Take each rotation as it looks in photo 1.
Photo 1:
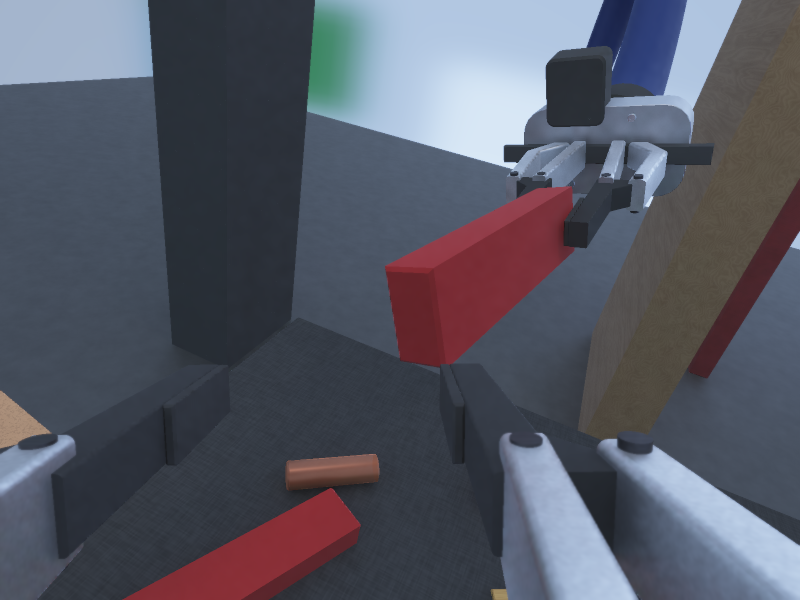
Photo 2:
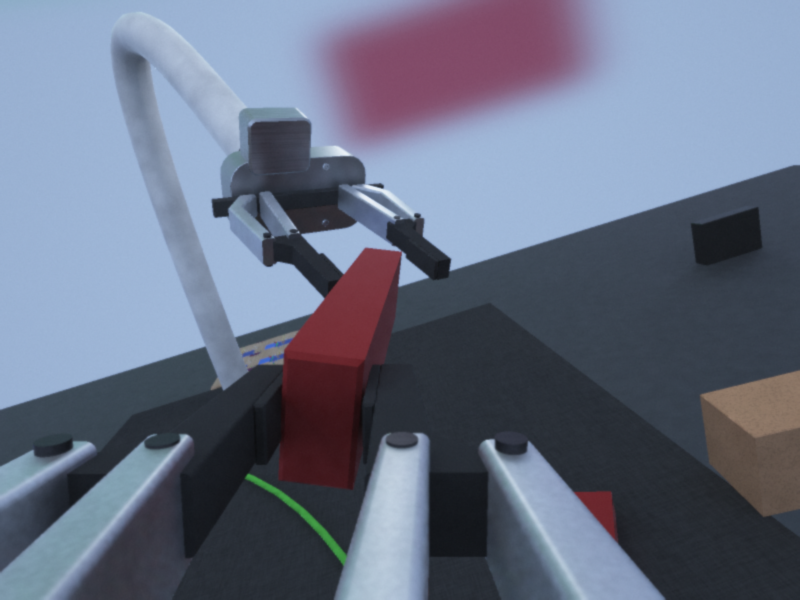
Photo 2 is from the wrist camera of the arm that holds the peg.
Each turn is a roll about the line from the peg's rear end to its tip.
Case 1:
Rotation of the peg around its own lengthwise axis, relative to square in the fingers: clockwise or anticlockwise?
Anticlockwise
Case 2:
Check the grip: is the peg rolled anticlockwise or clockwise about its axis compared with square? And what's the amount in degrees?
Anticlockwise, 6°
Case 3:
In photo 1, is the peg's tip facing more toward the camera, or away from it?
Toward
